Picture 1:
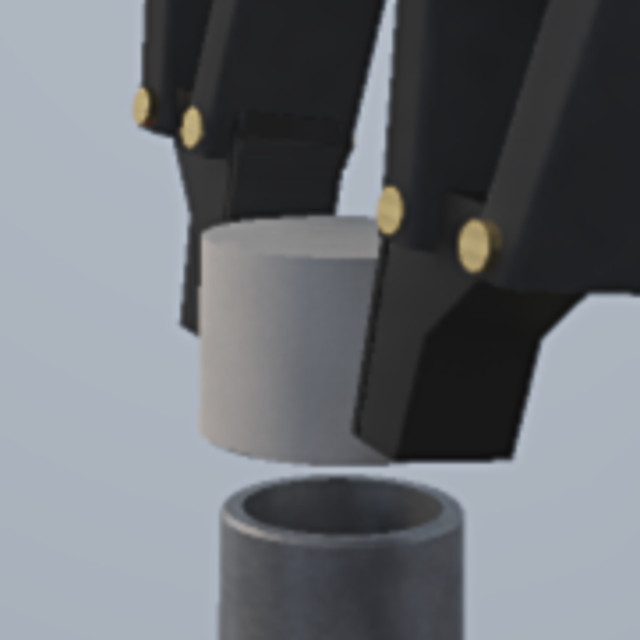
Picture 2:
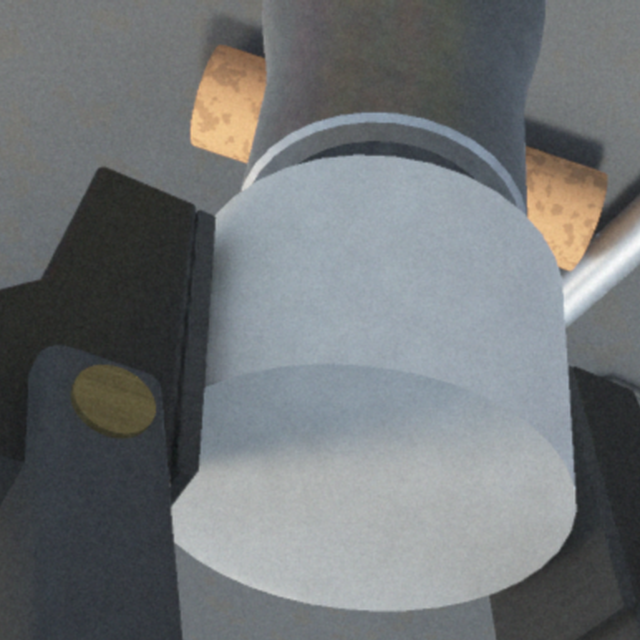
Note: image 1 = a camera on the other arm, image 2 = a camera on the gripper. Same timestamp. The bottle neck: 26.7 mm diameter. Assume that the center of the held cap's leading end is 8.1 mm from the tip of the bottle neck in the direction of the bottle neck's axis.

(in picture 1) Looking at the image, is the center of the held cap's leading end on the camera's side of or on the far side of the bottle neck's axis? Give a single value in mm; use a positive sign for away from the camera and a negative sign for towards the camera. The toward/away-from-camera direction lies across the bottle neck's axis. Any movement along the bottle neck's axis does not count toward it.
-0.1
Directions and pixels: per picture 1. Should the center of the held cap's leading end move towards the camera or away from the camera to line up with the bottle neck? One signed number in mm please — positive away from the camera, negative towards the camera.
0.1
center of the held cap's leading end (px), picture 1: x=344, y=429
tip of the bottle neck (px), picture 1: x=342, y=505
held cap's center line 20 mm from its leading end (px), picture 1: x=346, y=244
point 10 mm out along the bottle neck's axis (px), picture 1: x=344, y=411
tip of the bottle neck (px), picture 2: x=380, y=240
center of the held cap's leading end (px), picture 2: x=376, y=304
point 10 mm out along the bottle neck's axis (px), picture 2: x=372, y=319
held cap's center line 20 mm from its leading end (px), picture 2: x=355, y=497
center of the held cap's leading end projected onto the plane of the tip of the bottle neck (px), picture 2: x=382, y=240
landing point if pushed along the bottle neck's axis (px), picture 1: x=343, y=505
